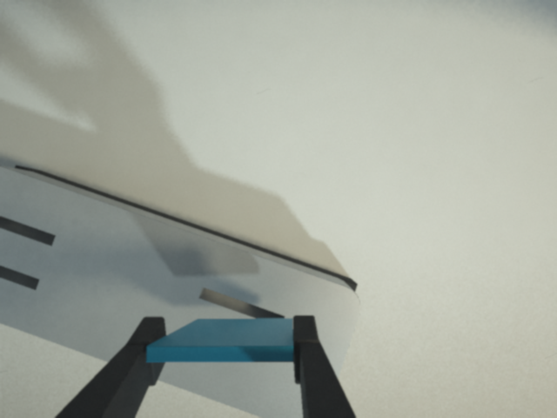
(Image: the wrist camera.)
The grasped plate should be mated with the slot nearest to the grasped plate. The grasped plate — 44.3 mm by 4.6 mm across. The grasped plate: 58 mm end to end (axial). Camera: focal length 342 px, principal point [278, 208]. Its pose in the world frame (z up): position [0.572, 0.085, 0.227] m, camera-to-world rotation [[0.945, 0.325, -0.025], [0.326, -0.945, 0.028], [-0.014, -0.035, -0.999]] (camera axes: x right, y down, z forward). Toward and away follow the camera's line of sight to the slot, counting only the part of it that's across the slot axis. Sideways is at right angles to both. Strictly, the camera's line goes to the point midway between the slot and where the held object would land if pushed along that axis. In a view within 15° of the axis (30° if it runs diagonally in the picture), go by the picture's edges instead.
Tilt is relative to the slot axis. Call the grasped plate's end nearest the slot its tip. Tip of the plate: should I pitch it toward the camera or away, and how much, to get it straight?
Toward, 6.9°
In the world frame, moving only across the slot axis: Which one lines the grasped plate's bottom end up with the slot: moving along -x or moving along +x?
-x
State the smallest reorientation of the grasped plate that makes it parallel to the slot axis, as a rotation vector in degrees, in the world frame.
[7, 4, 0]
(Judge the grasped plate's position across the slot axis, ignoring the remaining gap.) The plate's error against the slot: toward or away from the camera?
Away
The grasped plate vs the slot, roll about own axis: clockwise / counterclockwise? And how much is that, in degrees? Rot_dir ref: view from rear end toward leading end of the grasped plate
19.7° counterclockwise
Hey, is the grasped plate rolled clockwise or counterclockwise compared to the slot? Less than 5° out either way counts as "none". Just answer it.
Counterclockwise
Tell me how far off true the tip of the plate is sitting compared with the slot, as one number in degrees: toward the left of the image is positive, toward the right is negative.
-4.2°
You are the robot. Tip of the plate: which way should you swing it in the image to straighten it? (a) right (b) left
b
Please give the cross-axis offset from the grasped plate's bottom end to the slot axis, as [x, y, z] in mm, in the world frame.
[-4.5, 1.5, 0.0]
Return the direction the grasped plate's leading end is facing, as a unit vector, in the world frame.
[0.06, -0.12, -0.99]
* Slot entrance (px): [241, 307]
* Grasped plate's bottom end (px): [244, 323]
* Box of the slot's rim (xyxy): [198, 287, 285, 327]
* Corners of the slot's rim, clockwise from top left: [202, 287], [285, 316], [281, 327], [198, 298]
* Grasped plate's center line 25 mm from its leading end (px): [236, 333]
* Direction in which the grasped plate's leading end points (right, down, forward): [0.03, 0.17, 0.98]
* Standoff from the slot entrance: 18.8 mm
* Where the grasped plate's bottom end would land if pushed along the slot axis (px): [248, 312]
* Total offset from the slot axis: 4.7 mm
